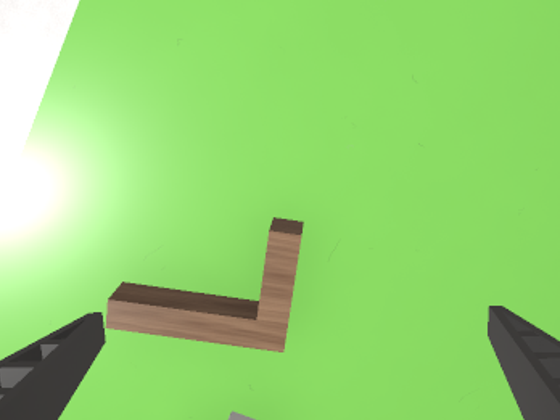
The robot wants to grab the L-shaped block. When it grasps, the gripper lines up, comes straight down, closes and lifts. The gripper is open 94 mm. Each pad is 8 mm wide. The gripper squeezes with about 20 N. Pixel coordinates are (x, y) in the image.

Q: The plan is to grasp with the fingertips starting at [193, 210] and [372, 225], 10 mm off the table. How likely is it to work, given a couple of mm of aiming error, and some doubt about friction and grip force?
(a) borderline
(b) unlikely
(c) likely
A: a
